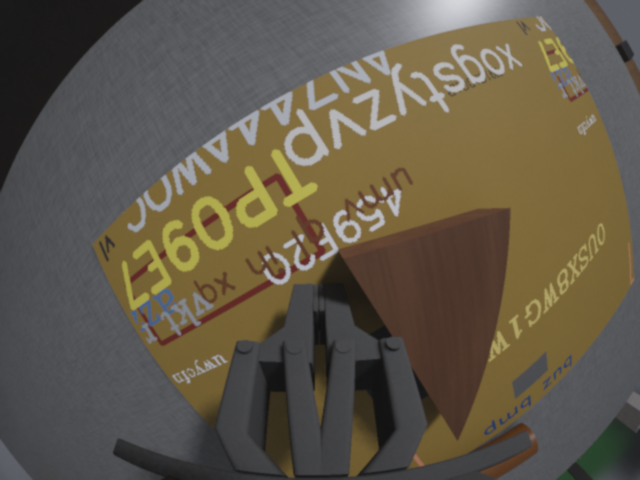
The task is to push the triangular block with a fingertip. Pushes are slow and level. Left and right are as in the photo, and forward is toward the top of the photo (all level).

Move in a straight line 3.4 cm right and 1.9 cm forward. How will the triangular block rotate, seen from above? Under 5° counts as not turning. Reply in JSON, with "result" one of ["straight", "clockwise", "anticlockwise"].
{"result": "clockwise"}

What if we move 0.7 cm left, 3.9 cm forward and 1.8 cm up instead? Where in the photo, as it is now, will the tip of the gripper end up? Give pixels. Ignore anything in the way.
(297, 205)
